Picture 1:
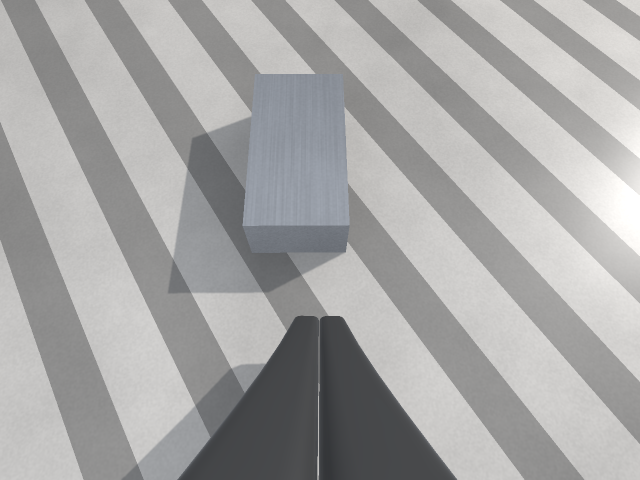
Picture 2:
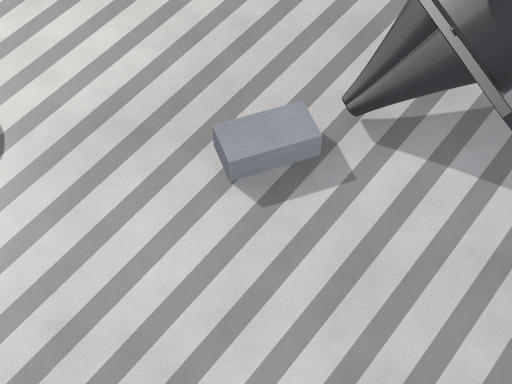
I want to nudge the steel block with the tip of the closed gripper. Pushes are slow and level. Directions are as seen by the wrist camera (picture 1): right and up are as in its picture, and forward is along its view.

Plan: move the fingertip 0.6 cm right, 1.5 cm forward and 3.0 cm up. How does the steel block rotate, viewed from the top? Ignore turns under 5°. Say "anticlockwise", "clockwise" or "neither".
anticlockwise
